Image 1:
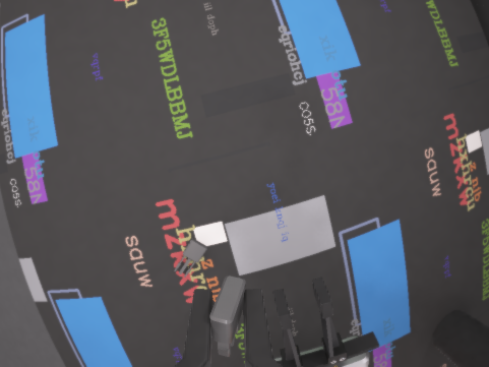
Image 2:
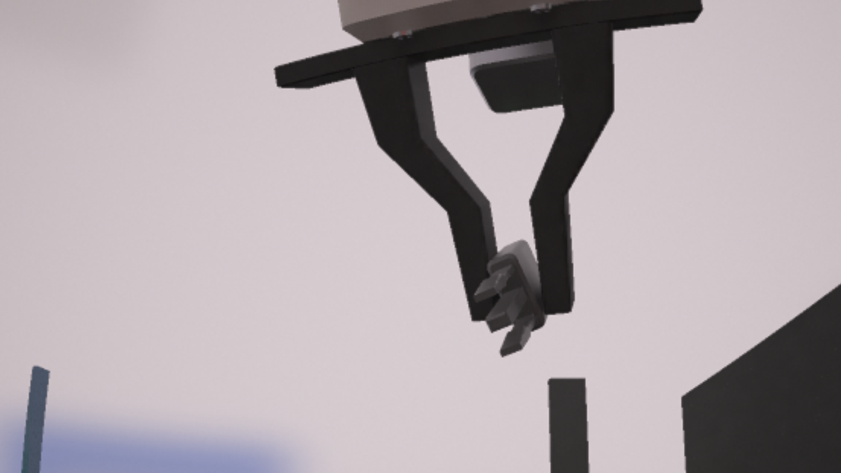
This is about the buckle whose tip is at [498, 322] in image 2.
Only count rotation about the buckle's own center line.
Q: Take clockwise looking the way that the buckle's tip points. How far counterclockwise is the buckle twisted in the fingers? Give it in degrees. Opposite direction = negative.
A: -17
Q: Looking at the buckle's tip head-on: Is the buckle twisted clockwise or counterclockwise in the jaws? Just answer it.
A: Counterclockwise
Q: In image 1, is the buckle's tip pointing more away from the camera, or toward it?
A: Away
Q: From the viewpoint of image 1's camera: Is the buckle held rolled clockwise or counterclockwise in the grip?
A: Clockwise
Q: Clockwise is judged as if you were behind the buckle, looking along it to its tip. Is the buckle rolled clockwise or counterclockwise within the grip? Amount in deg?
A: 17 deg clockwise
